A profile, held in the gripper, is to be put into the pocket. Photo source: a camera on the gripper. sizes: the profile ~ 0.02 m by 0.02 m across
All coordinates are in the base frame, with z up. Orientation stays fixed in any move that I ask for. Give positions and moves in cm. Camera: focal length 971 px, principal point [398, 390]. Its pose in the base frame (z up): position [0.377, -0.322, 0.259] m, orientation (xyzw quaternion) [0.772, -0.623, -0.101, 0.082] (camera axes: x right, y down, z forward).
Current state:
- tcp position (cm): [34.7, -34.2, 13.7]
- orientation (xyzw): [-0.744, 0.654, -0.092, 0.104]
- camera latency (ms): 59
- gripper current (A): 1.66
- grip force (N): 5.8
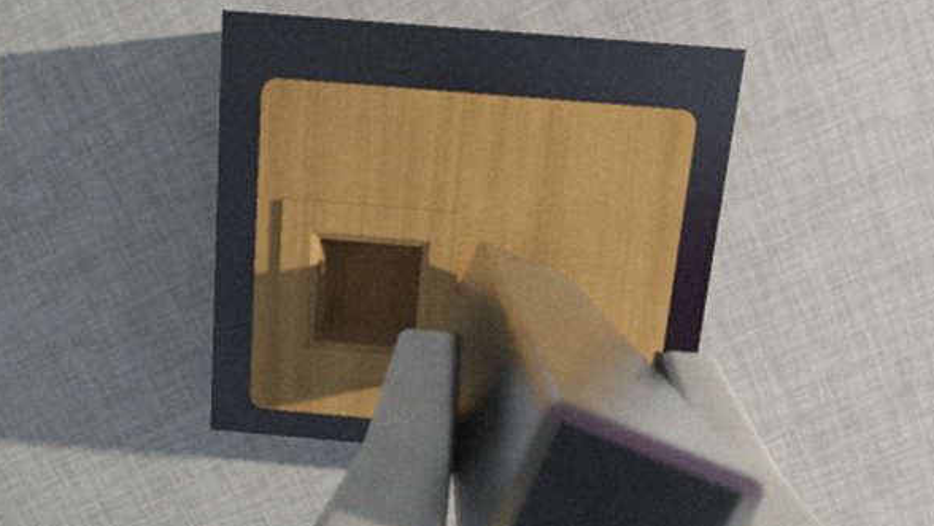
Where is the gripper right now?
[34.7, -34.2, 13.7]
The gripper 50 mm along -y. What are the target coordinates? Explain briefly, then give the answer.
Now at [34.7, -34.2, 13.7]
Move by [0.0, -5.0, 0.0]
x: 34.7 + 0.0 = 34.7
y: -34.2 - 5.0 = -39.2
z: 13.7 + 0.0 = 13.7
Answer: [34.7, -39.2, 13.7]
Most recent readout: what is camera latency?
59 ms
